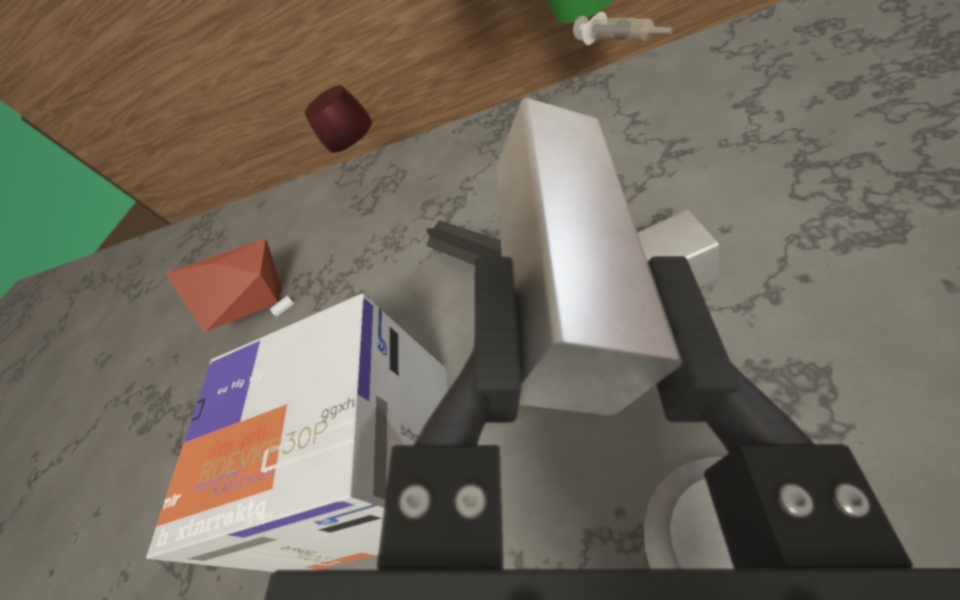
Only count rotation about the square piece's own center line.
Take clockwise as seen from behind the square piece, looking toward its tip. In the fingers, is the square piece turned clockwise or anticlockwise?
Clockwise
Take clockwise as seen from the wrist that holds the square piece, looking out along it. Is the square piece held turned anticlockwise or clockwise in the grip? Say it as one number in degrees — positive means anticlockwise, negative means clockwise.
-16
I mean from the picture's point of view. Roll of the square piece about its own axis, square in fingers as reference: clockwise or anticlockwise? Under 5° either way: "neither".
Clockwise
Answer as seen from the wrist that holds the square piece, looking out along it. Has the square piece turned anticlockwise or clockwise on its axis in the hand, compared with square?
Clockwise
